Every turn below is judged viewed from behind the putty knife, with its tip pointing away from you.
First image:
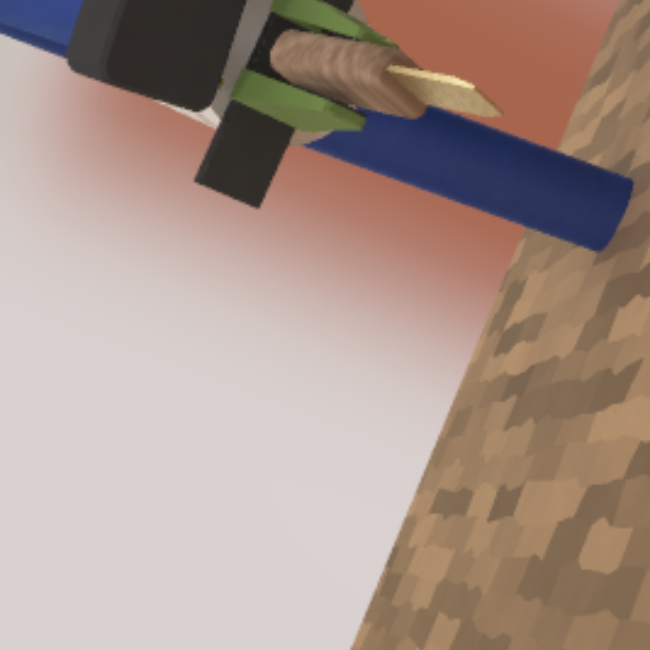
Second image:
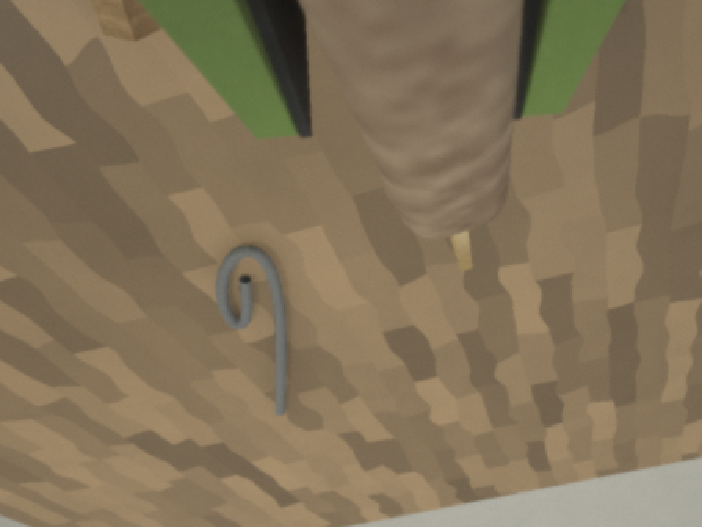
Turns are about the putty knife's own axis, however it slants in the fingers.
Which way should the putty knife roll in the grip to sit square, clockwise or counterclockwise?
Clockwise
